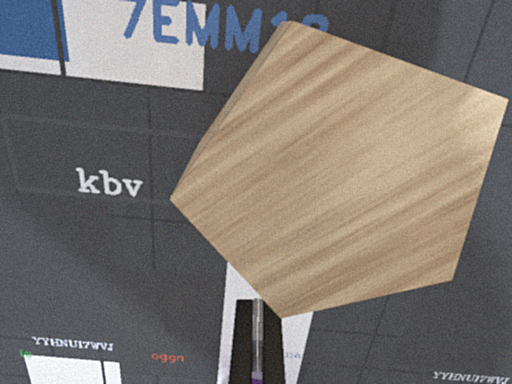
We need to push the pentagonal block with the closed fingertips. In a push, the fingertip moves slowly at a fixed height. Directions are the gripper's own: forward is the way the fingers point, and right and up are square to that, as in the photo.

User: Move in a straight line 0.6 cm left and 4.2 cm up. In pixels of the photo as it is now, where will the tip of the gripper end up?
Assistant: (239, 205)

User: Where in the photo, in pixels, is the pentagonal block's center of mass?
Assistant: (323, 166)

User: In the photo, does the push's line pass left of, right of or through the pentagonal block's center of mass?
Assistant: Left of it

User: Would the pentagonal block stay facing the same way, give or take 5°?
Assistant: No.
